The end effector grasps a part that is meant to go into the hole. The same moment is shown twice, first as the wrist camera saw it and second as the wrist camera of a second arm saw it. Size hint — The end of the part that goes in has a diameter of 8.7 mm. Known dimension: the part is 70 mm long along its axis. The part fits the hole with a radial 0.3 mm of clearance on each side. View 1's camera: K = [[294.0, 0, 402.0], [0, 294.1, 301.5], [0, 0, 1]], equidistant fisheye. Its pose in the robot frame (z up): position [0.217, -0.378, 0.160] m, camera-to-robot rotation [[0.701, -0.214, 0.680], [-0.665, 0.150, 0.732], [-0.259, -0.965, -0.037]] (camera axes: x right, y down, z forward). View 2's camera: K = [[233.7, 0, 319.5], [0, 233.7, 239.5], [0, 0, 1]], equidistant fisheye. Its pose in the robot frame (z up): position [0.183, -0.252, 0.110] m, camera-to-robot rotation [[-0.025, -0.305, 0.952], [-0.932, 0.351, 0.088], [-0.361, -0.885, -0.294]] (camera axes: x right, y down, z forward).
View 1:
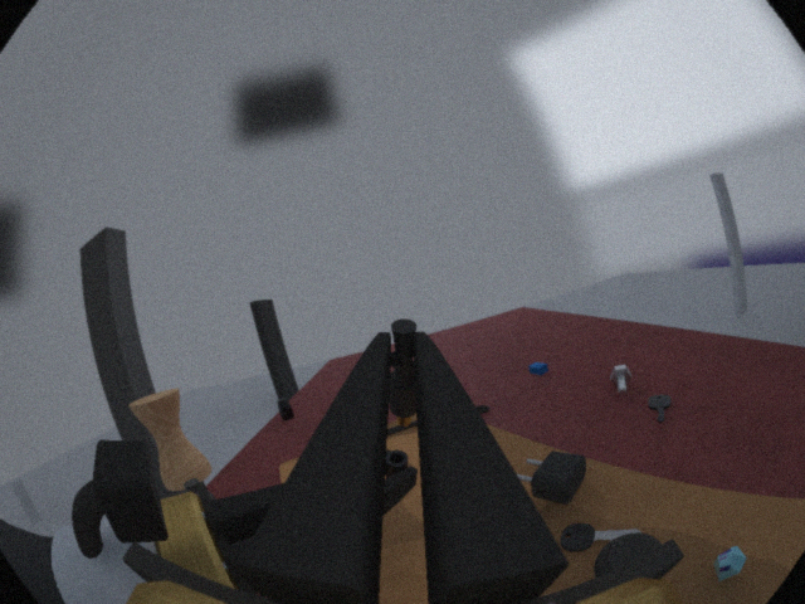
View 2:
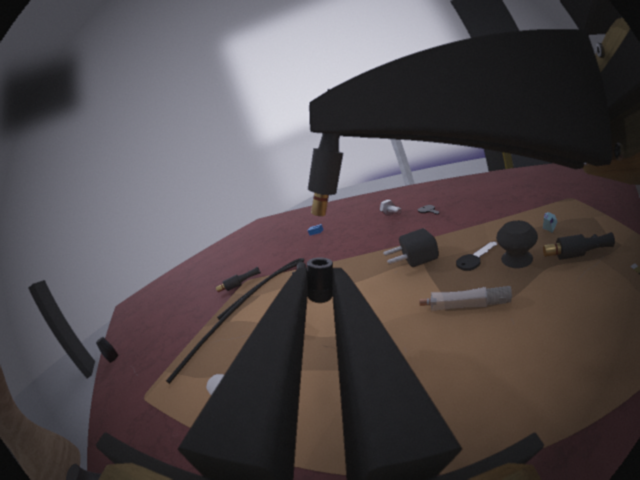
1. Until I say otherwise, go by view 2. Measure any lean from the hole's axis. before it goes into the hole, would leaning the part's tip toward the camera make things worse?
no
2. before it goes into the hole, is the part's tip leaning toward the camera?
no
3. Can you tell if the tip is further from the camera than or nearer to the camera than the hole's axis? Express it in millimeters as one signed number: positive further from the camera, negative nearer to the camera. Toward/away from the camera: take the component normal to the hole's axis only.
7.6
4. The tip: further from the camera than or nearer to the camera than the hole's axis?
Further
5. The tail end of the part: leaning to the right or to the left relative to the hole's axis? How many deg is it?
9° right
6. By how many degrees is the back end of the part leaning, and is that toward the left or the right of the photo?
9°, toward the right.
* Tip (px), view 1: (403, 421)
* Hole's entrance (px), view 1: (396, 457)
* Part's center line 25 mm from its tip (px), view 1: (403, 393)
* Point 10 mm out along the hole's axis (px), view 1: (396, 447)
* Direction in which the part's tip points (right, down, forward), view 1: [0.00, 0.87, 0.49]
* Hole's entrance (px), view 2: (320, 262)
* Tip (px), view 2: (318, 213)
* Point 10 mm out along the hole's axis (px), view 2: (320, 246)
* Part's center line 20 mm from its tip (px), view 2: (323, 180)
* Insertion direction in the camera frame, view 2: [0.00, 0.95, 0.31]
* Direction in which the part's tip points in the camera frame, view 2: [-0.15, 0.89, 0.44]
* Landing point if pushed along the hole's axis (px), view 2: (318, 257)
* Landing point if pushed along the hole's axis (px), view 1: (403, 451)
